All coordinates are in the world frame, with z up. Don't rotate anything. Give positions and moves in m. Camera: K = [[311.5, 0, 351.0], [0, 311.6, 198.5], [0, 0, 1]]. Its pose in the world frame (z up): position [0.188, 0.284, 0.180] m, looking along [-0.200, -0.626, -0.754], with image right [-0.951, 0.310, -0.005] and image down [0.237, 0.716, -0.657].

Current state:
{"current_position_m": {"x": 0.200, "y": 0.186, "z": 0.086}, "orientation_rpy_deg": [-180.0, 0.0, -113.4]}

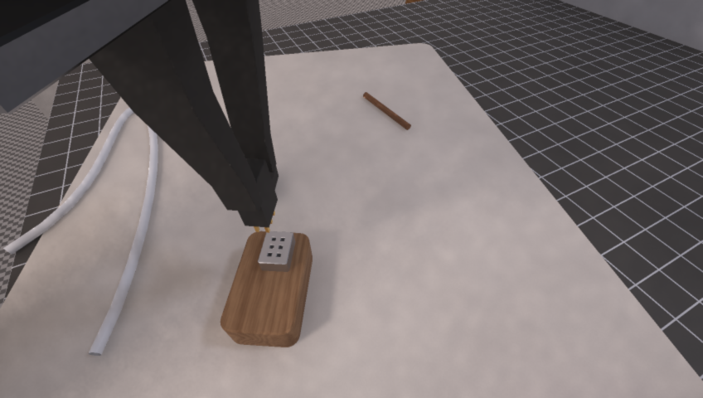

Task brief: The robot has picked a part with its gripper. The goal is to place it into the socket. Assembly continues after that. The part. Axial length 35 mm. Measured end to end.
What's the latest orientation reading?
[-180.0, 0.0, -113.4]
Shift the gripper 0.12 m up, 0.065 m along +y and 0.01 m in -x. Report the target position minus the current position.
{"x": -0.010, "y": 0.065, "z": 0.120}
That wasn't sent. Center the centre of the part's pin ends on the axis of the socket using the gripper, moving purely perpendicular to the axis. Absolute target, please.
{"x": 0.200, "y": 0.182, "z": 0.086}
